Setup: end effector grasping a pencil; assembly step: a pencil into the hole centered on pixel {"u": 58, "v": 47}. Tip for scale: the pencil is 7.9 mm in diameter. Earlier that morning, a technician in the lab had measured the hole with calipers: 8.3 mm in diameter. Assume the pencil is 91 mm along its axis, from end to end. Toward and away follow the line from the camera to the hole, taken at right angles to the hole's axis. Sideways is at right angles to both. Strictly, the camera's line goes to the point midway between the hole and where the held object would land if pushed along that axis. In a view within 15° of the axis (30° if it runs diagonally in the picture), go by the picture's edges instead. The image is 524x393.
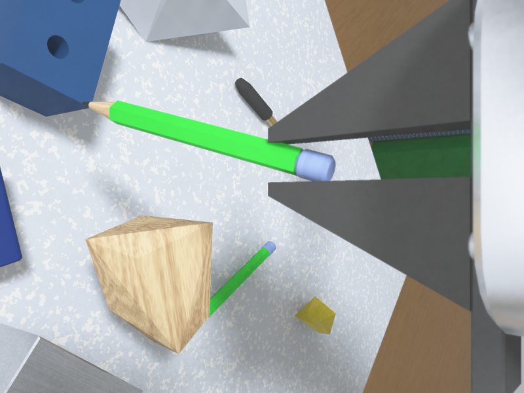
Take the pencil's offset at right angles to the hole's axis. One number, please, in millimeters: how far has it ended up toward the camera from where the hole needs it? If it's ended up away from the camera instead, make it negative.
+10 mm
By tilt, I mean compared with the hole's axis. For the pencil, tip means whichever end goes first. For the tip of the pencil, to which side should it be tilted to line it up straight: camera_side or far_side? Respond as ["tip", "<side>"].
["tip", "far_side"]
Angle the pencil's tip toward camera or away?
away
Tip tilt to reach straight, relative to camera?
3° away from the camera.
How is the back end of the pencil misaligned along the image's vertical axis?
Tilted down
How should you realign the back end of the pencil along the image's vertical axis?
Tilt it up
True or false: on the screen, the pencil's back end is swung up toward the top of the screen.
False
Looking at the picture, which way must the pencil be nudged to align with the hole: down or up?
Up
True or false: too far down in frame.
True
